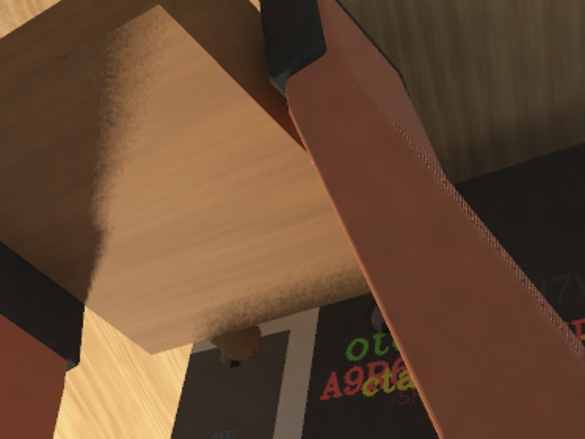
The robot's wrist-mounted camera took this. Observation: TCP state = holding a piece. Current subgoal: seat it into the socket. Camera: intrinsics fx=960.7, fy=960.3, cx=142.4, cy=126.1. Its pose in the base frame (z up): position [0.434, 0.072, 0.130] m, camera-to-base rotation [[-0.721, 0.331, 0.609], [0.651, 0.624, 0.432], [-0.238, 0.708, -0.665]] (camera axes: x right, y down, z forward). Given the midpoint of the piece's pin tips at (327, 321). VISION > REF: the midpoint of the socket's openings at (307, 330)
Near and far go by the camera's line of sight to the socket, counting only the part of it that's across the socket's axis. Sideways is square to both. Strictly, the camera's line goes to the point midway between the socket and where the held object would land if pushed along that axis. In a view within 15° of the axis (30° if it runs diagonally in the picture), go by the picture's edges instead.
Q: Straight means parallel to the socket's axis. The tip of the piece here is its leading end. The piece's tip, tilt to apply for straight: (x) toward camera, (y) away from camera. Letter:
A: x
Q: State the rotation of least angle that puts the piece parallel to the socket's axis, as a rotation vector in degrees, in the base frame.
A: [2, 0, 0]
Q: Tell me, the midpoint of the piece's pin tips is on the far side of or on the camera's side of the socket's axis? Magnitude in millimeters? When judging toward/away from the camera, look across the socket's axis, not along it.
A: 11.7 mm to the camera's side
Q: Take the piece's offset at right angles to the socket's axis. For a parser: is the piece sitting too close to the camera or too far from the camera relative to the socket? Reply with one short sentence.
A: It is too close to the camera.
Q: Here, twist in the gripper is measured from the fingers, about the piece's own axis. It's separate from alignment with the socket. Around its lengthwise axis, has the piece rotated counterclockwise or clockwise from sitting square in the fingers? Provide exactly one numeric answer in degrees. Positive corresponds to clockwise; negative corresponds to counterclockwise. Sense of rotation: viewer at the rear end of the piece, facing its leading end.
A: 13
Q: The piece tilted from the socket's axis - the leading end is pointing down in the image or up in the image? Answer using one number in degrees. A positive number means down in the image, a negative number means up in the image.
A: -1
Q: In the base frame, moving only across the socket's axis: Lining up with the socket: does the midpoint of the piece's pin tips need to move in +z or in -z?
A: -z
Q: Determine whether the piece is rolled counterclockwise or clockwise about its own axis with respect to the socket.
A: Counterclockwise
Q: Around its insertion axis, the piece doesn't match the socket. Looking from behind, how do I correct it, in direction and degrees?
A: Clockwise by 2°
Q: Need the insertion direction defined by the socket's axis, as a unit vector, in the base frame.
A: [0.00, 1.00, 0.00]
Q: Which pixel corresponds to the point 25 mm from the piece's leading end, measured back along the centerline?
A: (232, 237)
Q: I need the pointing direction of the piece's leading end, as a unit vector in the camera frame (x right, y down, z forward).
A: [0.66, 0.60, 0.46]
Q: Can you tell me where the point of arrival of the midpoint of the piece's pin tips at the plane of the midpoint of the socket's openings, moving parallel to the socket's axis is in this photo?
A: (355, 348)
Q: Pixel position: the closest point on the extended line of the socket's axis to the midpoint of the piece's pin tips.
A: (279, 305)
